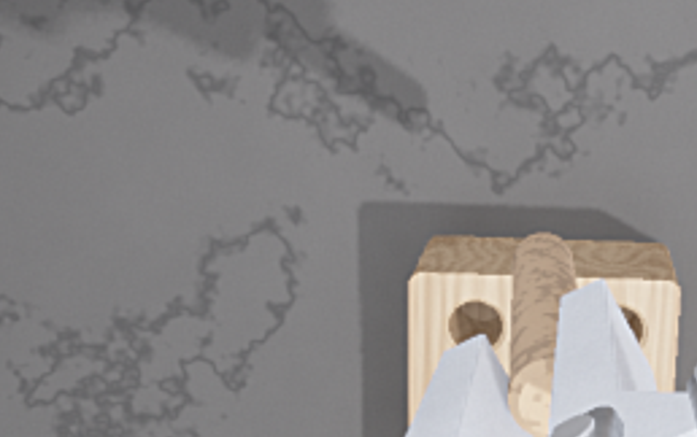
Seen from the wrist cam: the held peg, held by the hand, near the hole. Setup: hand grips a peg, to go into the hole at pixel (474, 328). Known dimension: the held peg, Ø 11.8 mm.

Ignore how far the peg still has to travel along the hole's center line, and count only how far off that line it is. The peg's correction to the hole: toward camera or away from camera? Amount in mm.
Away from camera, 31 mm.
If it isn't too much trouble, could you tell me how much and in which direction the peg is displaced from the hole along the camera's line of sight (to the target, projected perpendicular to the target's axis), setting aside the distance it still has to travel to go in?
31 mm toward the camera
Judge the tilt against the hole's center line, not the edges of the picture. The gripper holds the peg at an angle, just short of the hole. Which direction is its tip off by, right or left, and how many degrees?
Left, 3 degrees
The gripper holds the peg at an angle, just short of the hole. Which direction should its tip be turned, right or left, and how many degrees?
Right, 3 degrees
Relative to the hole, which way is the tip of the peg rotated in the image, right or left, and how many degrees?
Left, 3 degrees
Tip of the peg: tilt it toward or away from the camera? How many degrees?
Toward, 2°
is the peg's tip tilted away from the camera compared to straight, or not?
yes
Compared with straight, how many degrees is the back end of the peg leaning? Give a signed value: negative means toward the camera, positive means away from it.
-2°
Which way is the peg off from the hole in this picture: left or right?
right
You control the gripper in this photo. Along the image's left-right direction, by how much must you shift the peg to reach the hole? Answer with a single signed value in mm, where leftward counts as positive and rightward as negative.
+11 mm
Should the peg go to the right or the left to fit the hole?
It should go to the left.
